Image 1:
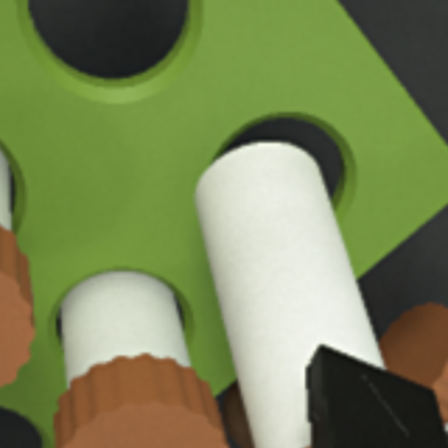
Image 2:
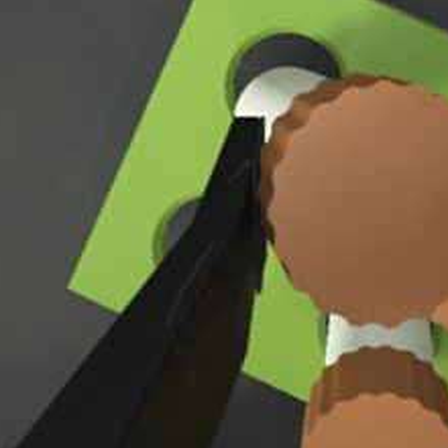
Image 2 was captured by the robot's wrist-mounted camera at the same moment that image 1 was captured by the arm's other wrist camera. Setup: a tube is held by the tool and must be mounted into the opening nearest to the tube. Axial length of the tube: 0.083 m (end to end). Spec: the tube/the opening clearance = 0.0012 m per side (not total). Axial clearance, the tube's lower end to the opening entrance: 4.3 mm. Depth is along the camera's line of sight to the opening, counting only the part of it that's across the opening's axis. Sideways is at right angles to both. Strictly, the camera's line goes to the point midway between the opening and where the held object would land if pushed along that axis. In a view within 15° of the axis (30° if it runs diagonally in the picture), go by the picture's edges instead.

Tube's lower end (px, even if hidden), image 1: (257,189)
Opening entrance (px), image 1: (282,188)
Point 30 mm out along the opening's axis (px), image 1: (316,263)
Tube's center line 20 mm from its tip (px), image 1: (279,265)
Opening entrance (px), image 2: (287,88)
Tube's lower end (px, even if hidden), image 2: (286,119)
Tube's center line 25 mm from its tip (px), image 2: (305,135)
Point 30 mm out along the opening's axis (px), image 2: (270,125)
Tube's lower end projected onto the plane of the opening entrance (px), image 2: (288,114)
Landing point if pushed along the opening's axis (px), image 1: (253,179)
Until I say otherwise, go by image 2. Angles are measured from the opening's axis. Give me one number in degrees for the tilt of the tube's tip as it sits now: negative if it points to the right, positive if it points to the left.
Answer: +11°
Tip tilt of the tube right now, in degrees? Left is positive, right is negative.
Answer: +11°
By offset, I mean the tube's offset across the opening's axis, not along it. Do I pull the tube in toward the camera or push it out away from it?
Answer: Pull it in toward the camera, 6.1 mm.
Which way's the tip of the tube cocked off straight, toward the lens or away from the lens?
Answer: Away
